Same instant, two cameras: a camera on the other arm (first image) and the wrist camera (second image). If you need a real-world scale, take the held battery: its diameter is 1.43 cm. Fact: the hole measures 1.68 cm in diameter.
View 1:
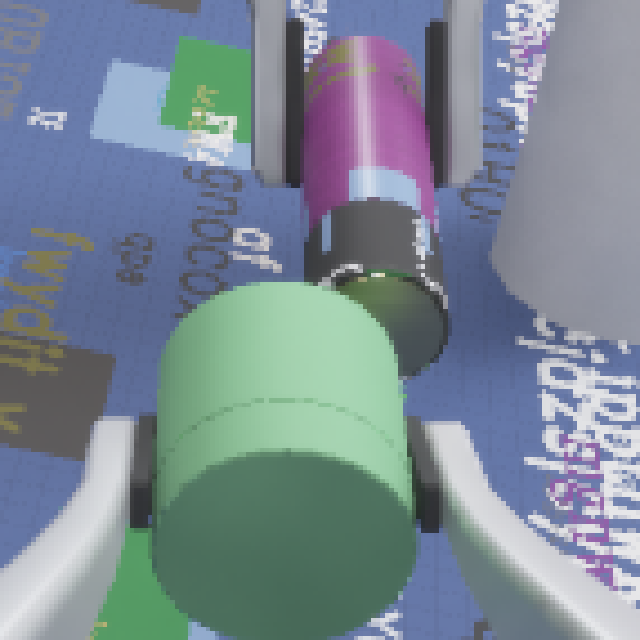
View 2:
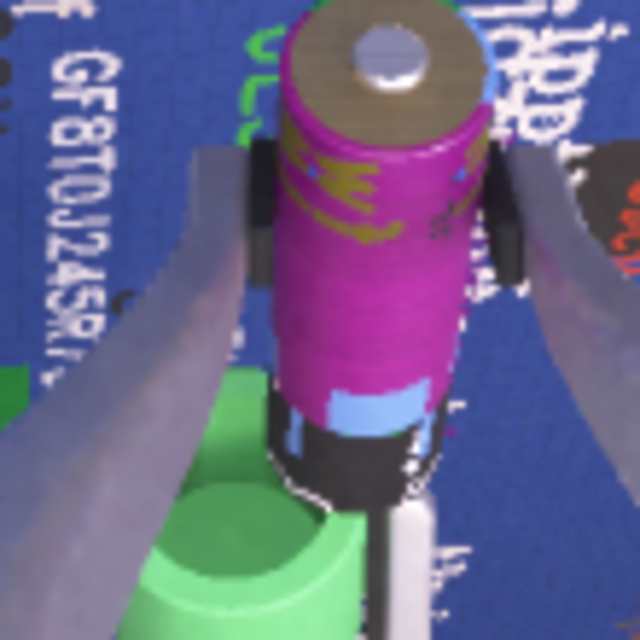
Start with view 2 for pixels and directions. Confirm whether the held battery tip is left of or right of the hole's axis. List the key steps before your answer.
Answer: Leading end at (353,436), hole at (232,484)
Gap along the axis ≈ 7.8 mm
Pushed straight in, it lands at (351,480)
Its miss has a component of 118.9 px right
Scale that way ≈ 12.02 px/mm
Offset = 118.9 / 12.02 = 9.9 mm
So: right

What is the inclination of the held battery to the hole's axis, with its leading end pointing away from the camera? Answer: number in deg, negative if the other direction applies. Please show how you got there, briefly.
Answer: If it were straight, the held battery would be seen about 27° from end-on
It's seen about 28° from end-on
Its back end leans 28 - 27 = 1° away from the camera, so its leading end points toward the camera
So: -1

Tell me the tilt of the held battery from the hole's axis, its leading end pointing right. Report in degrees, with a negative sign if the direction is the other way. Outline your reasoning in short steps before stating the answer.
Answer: Leading end at (353,436)
50 mm back along its center line: (388,65)
If it were straight, that would be at (369,75)
The difference has a component of 20.0 px right
At about 15.39 px/mm, that's 20.0 / 15.39 = 1.3 mm
Its back end leans asin(1.3 / 50) = 1° that way, so its leading end points left
So: -1
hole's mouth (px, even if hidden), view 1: (278,376)
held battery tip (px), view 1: (377,331)
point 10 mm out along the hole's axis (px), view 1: (275,313)
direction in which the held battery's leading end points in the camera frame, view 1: [-0.03, 0.56, -0.83]
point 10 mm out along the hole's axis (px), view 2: (230,428)
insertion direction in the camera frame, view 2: [0.01, 0.63, 0.78]
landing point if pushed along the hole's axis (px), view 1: (382,380)
